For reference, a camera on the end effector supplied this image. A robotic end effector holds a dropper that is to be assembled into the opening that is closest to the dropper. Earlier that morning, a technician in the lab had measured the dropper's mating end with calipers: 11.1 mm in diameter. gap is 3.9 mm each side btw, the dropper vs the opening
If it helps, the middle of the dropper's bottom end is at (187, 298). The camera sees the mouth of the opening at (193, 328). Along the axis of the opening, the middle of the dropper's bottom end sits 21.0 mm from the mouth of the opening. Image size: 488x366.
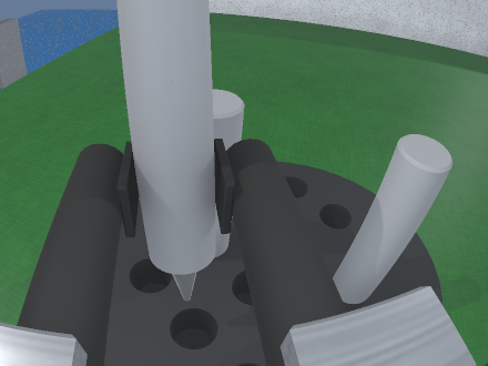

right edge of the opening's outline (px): (217, 327)
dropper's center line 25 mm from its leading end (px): (182, 250)
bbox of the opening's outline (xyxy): [169, 308, 217, 349]
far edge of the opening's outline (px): (193, 308)
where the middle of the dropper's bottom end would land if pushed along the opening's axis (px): (187, 321)
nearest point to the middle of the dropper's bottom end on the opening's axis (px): (194, 307)
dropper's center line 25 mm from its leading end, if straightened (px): (186, 261)

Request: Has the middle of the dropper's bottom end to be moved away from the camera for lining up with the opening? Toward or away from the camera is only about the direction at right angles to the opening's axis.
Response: no

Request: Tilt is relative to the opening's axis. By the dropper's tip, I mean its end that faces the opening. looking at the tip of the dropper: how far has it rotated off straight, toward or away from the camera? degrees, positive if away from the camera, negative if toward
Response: -10°

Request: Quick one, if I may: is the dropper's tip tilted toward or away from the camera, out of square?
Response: Toward

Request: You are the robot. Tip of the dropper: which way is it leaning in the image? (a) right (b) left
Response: a
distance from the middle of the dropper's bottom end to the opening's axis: 4 mm
